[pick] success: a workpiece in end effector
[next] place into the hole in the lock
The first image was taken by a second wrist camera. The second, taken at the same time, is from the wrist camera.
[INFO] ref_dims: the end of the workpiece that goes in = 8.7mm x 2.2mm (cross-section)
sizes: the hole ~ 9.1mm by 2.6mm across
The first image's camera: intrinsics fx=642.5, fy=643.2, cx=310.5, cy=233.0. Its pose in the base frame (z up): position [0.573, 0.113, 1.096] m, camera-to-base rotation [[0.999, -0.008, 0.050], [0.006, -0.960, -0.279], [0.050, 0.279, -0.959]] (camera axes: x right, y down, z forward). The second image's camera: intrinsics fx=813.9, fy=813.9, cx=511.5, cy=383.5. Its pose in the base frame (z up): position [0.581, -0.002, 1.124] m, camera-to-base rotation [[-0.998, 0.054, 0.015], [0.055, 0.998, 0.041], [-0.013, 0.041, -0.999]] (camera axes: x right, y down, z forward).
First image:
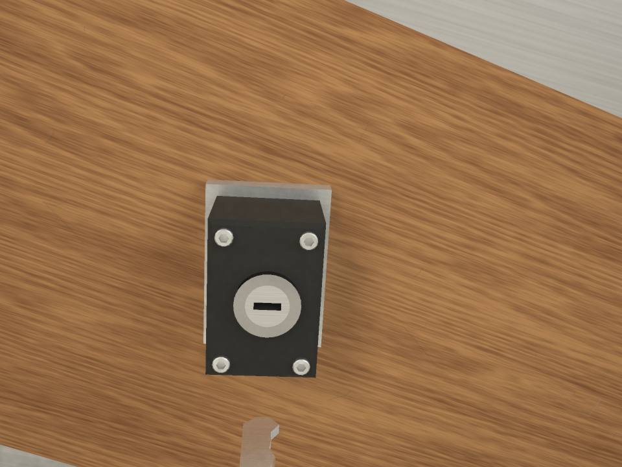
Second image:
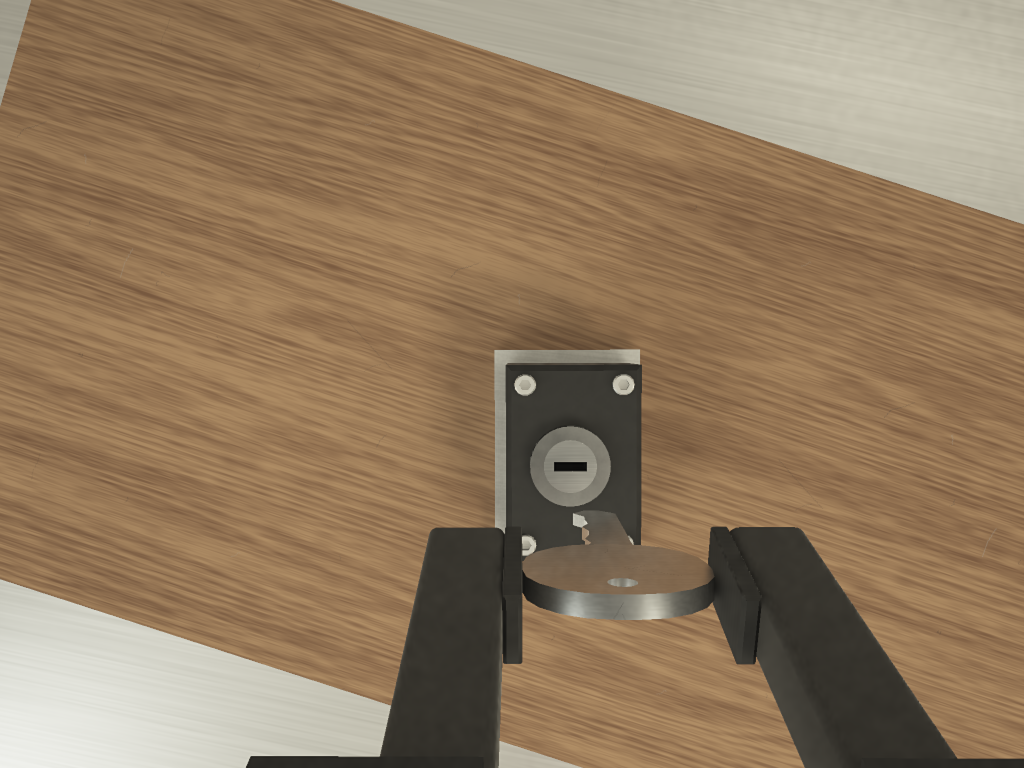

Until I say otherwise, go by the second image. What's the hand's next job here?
It's lined up and straight, so slide it straight in.
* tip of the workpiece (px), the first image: x=262, y=421
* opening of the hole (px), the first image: x=267, y=306
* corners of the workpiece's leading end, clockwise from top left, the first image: x=257, y=416, x=268, y=416, x=268, y=425, x=257, y=425
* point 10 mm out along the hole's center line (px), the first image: x=266, y=318
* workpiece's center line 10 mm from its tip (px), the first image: x=262, y=447
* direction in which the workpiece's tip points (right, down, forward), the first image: [-0.05, -0.28, 0.96]
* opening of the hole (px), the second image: x=570, y=466
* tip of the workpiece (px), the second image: x=590, y=516
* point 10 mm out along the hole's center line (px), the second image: x=572, y=471
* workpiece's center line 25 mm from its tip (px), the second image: x=603, y=547
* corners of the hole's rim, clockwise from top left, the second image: x=553, y=461, x=586, y=461, x=586, y=471, x=553, y=471
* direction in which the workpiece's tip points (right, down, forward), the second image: [0.01, -0.04, 1.00]
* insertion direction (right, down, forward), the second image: [0.01, -0.04, 1.00]
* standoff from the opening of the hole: 68 mm
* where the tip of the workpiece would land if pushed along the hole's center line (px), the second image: x=570, y=466
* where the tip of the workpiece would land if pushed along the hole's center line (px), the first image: x=267, y=306
